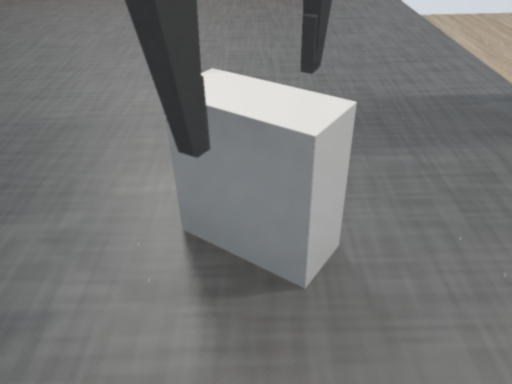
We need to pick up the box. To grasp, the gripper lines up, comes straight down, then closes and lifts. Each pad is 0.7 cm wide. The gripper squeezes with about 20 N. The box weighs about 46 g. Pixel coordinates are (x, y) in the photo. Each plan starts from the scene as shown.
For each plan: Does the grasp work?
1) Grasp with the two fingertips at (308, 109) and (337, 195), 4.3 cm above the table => No.
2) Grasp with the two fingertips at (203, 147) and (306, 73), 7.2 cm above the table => Yes.
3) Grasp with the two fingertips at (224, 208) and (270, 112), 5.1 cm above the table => Yes.
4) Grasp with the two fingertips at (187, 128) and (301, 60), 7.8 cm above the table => No.
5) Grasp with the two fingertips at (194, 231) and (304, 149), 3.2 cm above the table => Yes.
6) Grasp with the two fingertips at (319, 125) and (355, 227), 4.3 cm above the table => No.
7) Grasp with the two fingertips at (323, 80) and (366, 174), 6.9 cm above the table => No.
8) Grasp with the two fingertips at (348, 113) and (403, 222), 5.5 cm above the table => No.
